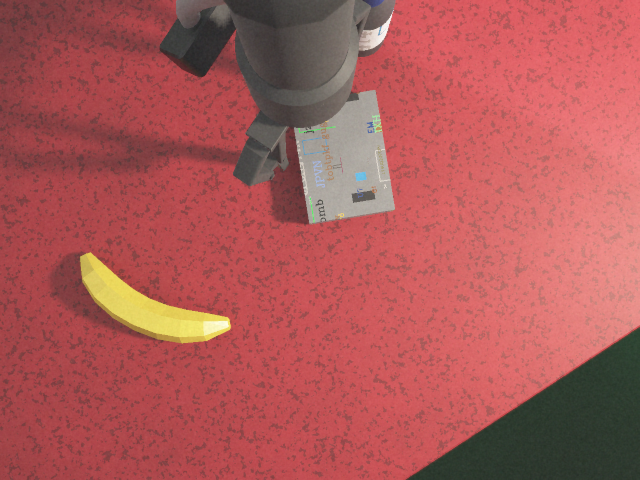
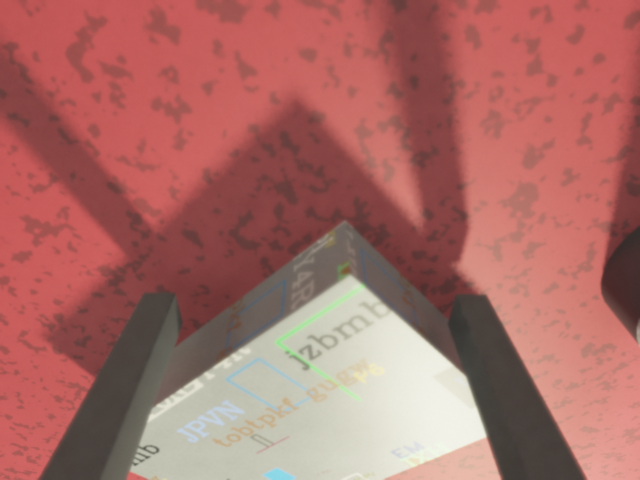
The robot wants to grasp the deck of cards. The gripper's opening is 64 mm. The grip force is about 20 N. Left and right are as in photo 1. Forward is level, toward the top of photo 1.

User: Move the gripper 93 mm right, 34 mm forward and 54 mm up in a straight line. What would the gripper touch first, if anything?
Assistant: The deck of cards
